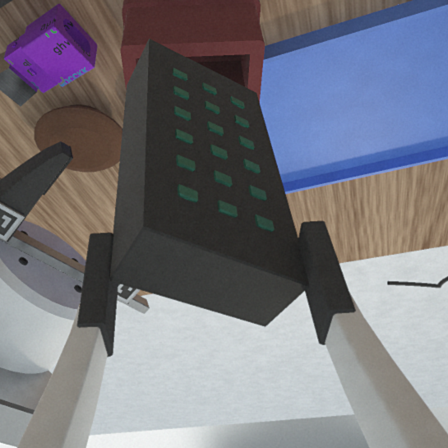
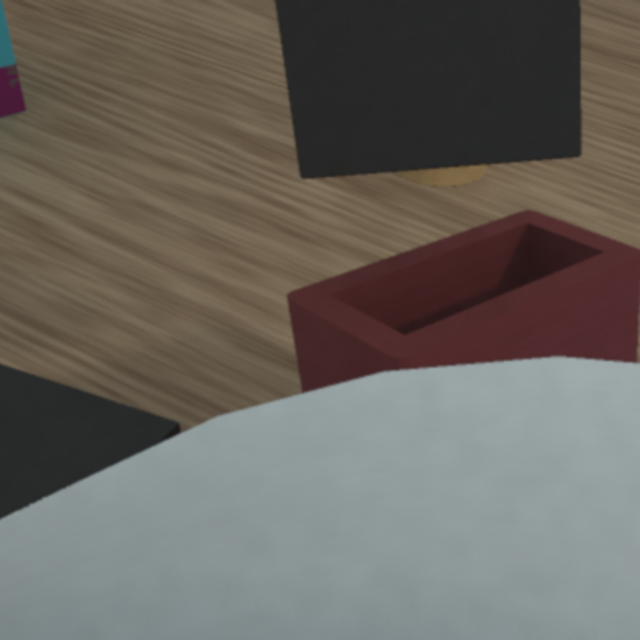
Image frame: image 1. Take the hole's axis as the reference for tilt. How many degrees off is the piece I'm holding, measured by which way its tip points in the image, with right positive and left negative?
-2°
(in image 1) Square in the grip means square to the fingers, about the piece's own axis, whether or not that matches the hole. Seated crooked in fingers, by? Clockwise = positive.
+30°
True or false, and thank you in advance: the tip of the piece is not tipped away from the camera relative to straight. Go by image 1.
False
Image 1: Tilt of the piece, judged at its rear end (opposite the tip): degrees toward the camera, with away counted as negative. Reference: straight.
4°
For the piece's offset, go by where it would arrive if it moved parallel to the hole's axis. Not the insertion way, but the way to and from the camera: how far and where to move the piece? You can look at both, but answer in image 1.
7 mm farther from the camera
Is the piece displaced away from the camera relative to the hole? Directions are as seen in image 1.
No
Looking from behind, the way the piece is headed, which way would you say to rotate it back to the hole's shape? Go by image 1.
Counterclockwise.
